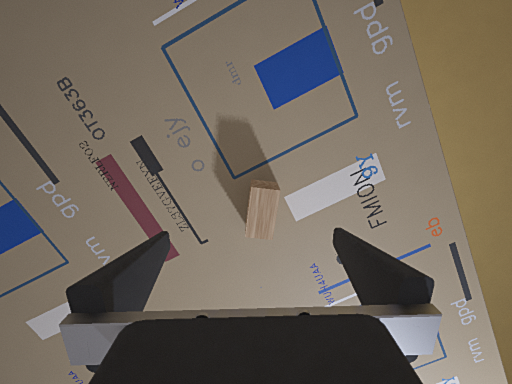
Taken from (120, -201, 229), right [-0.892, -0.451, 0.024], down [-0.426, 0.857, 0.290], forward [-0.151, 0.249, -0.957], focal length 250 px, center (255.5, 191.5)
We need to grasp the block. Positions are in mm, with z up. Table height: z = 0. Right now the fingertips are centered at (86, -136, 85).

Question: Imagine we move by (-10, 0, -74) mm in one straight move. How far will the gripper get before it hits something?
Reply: All the way

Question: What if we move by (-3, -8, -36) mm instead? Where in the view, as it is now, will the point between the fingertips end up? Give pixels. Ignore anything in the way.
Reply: (259, 208)

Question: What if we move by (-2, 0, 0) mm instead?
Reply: (255, 239)

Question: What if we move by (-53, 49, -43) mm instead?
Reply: (280, 284)

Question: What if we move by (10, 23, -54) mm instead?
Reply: (229, 226)
